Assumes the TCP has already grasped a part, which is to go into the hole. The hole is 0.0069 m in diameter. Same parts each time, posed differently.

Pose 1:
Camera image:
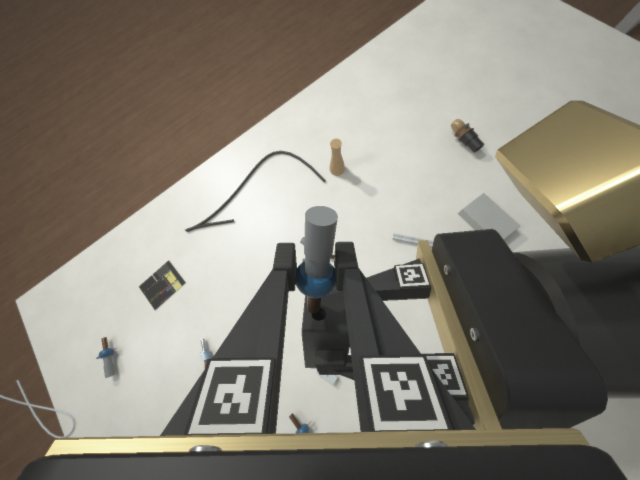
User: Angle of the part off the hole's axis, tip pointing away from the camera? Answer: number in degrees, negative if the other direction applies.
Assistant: 0

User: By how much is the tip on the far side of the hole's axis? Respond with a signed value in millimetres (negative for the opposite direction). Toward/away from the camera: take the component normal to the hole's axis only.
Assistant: +3.1
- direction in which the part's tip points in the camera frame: [-0.06, 0.73, 0.68]

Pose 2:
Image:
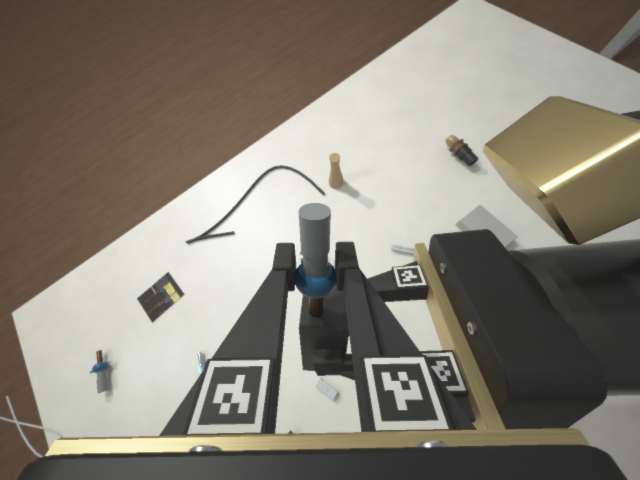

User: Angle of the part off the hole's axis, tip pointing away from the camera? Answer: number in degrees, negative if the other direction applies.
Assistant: 0

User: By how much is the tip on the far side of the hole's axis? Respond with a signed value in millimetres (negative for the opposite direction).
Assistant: 0.0
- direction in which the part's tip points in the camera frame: [0.01, 0.77, 0.63]

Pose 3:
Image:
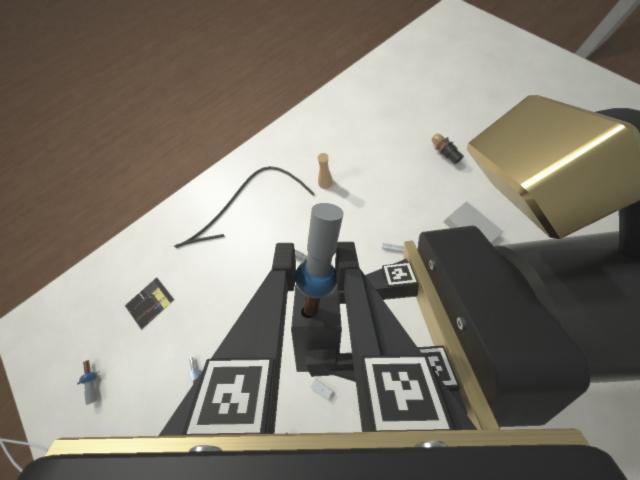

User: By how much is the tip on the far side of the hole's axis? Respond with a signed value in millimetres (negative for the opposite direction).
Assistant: +0.2
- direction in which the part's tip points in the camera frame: [-0.11, 0.77, 0.63]
